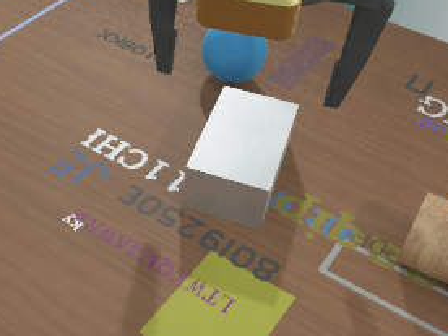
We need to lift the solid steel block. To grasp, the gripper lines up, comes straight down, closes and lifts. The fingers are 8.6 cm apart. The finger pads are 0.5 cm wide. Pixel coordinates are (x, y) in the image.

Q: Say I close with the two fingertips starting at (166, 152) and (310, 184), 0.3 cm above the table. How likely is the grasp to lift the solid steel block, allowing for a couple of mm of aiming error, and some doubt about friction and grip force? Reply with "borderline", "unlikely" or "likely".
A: likely
